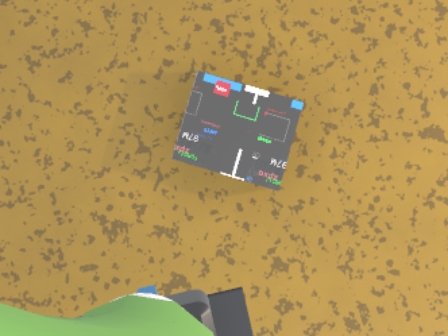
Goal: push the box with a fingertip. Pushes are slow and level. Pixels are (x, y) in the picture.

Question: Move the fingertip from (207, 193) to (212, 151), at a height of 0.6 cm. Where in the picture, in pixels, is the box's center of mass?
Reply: (236, 129)

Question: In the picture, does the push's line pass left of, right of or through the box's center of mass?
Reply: Left of it

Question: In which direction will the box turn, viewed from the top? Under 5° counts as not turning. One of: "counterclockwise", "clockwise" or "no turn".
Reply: clockwise
